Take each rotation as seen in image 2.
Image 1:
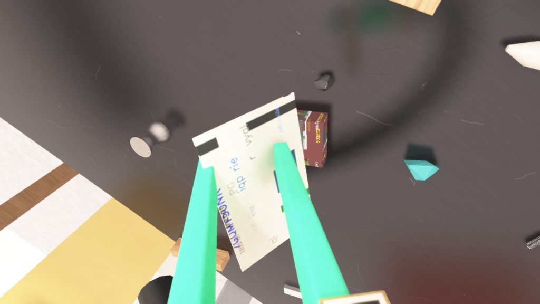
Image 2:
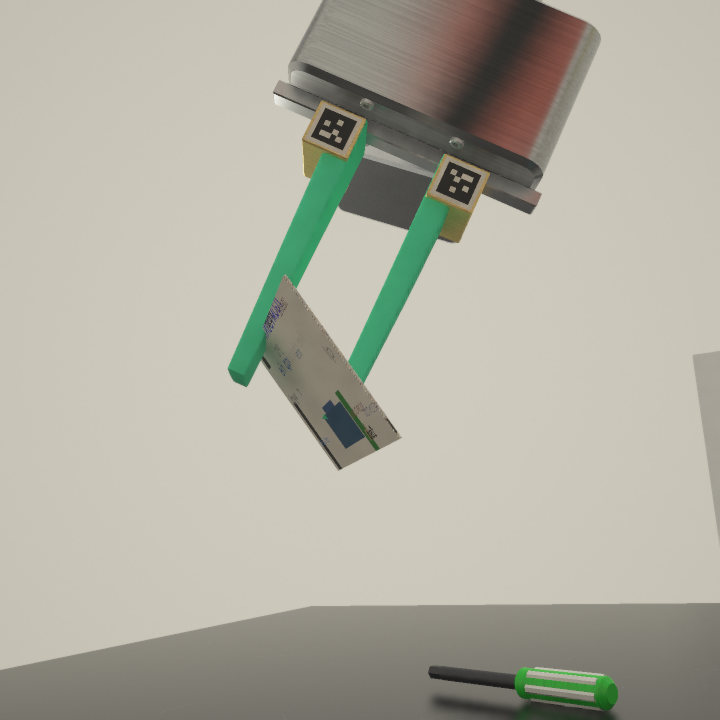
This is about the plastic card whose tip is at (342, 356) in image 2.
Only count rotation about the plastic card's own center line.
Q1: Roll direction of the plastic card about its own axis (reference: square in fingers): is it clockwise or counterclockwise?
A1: Clockwise

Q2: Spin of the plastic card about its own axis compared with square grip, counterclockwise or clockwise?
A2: Clockwise
